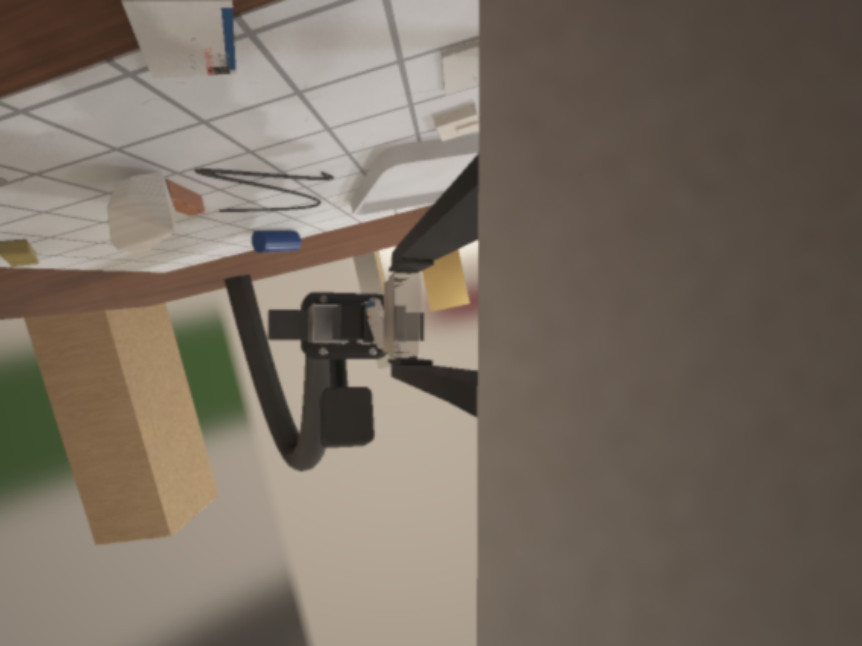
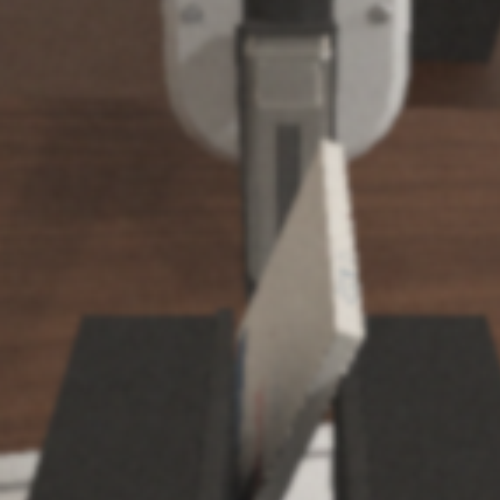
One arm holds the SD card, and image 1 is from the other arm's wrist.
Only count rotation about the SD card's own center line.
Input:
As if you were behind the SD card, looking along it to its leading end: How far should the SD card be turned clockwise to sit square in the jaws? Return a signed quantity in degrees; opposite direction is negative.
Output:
-21
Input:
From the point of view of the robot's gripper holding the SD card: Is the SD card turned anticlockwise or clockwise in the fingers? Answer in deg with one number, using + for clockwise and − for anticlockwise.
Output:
21
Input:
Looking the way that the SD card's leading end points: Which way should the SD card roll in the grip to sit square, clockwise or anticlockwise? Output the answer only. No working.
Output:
Anticlockwise
